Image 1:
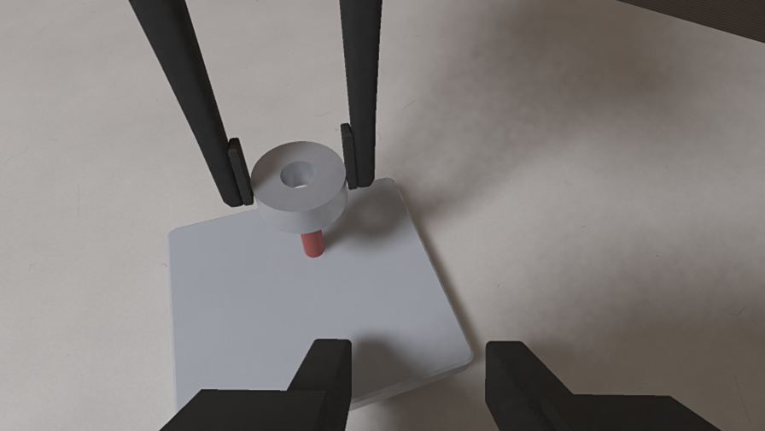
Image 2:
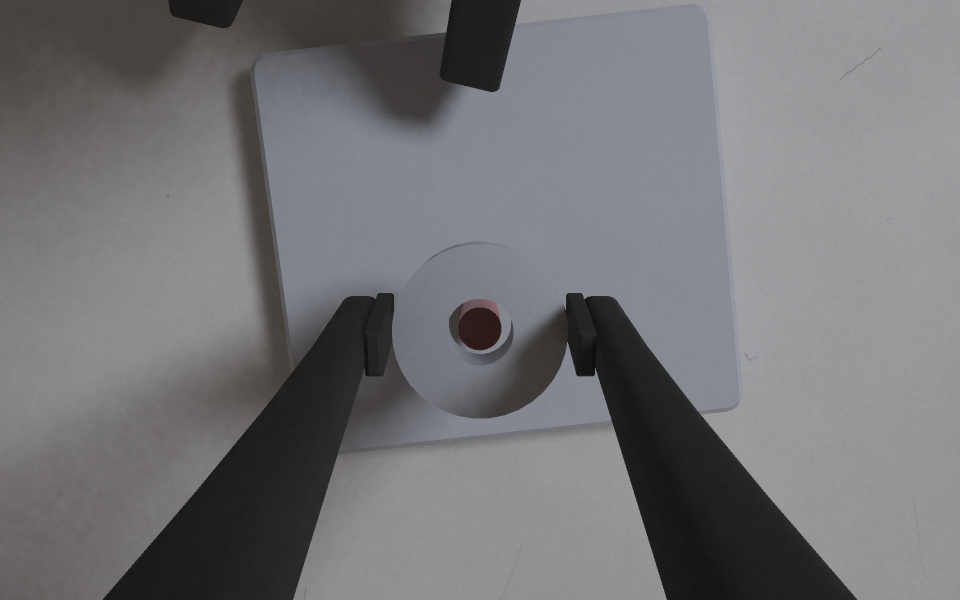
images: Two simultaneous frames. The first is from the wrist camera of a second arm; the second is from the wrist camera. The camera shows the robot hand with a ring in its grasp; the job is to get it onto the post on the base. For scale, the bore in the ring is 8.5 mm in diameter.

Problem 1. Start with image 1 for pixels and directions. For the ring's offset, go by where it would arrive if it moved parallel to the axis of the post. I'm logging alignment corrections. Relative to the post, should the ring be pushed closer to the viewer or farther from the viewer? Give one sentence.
It should be pushed farther from the viewer.
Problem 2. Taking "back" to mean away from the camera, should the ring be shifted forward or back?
back
